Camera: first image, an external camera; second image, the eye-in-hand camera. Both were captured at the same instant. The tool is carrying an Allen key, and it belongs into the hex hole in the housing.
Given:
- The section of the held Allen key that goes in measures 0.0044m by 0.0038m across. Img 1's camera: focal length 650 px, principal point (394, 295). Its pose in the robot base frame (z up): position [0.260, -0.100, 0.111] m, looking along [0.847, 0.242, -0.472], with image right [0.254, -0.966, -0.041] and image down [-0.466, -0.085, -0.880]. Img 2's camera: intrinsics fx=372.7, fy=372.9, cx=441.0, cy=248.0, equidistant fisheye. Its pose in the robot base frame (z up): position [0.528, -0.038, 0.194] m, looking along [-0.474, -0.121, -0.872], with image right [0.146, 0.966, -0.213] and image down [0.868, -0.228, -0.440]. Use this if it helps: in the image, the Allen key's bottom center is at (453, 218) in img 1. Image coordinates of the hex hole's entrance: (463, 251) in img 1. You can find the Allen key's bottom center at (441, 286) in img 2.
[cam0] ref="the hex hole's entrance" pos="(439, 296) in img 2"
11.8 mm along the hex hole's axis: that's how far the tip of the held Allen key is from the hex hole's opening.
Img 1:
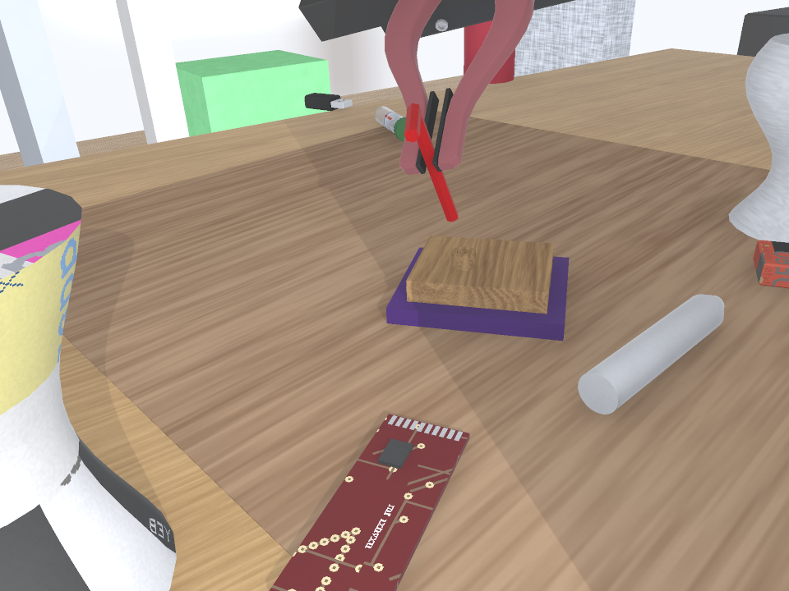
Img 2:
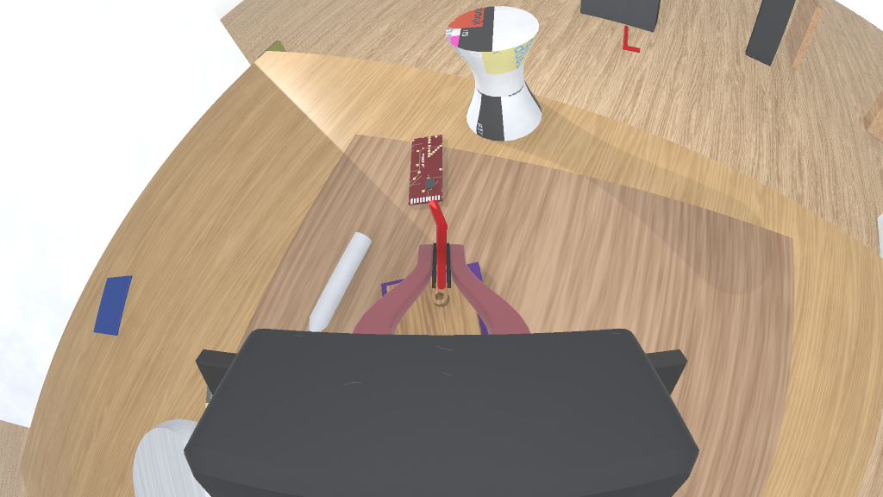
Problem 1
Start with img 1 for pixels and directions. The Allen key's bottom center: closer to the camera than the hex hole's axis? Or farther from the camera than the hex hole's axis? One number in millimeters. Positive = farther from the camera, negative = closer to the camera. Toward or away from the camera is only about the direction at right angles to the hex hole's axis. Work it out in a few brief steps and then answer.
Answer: Img 1: bottom at (453, 218), hex hole at (463, 251)
Img 2: bottom at (441, 286), hex hole at (439, 296)
Let g be the gap along the axis, d the offset away from img 1's camera, and s the offset to the right in img 1
s ≈ -3.6 mm
In img 1 it looks 10.9 mm out along the axis: 0.91 g + 0.41 d = 10.9
In img 2 it looks 3.3 mm out along the axis: 0.39 g - 0.89 d + 0.22 s = 3.3
Solving: g = 11.7 mm, d = 0.5 mm
Answer: 0.5
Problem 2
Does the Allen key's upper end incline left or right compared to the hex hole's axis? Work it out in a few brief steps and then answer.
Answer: Bottom at (453, 218)
30 mm back along its center line: (424, 141)
If it were straight, that would be at (453, 128)
The difference has a component of 28.2 px left
At about 3.26 px/mm, that's 28.2 / 3.26 = 8.7 mm
Its upper end leans asin(8.7 / 30) = 17° that way, so its bottom points right
Answer: left
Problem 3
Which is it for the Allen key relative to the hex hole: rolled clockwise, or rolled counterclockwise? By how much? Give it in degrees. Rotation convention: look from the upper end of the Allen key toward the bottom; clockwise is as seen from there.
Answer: Unclear from this view: probably between 8° clockwise and 22° counterclockwise. I'd look again from closer, or from another side.
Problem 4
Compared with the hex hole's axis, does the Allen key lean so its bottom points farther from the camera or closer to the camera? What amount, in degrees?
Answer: farther, 14°
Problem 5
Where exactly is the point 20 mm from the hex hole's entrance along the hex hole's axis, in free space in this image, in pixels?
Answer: (464, 195)
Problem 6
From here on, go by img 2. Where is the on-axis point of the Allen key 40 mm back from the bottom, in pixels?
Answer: (441, 223)
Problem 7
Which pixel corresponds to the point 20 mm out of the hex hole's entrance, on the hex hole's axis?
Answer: (430, 282)
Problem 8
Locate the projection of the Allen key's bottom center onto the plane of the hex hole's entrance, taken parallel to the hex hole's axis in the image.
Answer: (446, 294)
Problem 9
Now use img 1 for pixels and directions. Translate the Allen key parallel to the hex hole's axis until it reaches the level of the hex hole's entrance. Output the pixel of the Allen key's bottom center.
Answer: (453, 250)
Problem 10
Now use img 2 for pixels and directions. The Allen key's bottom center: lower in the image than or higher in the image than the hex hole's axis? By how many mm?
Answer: higher, 0.6 mm
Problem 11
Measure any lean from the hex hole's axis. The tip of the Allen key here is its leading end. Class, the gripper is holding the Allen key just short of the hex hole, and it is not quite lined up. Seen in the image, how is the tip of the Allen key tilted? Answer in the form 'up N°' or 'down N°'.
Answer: down 18°
